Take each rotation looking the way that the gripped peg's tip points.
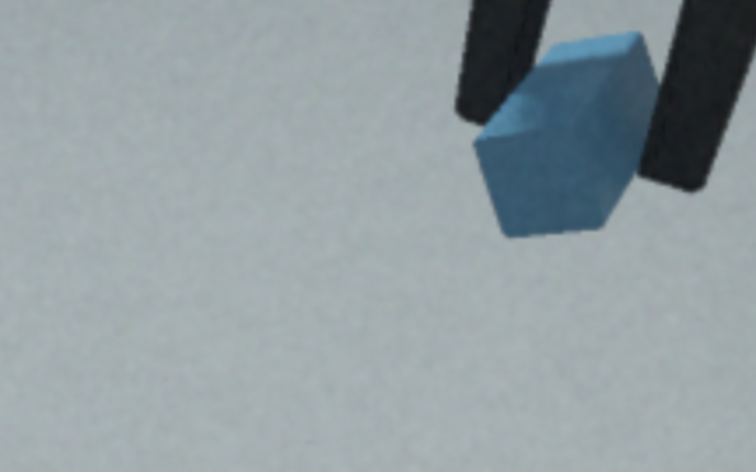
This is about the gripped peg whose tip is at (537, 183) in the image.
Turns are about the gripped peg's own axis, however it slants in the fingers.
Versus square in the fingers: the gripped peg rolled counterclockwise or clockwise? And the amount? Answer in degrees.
Clockwise, 27 degrees
